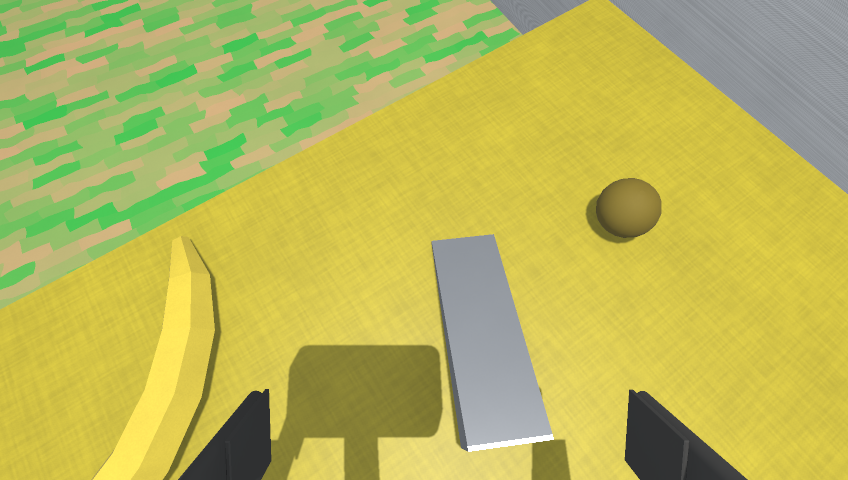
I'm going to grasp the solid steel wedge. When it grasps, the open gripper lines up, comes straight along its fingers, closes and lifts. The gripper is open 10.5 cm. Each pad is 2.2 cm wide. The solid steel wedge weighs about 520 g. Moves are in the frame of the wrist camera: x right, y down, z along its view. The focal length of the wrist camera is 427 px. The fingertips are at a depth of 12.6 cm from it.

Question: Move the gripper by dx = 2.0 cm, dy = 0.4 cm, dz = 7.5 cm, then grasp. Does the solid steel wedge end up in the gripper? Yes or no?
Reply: Yes

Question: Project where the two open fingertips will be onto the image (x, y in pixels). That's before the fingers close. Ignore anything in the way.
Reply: [371, 364] and [593, 365]

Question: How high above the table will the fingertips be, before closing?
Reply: 2.0 cm
